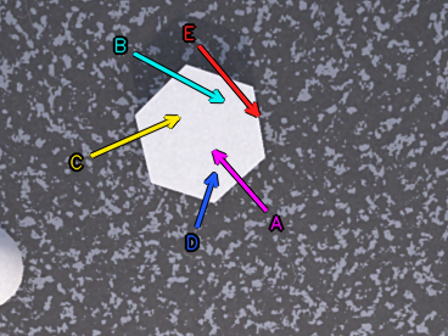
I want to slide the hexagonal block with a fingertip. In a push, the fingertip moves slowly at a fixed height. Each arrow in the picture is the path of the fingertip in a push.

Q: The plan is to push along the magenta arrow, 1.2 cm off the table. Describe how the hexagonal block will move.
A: It slides along with almost no turn.
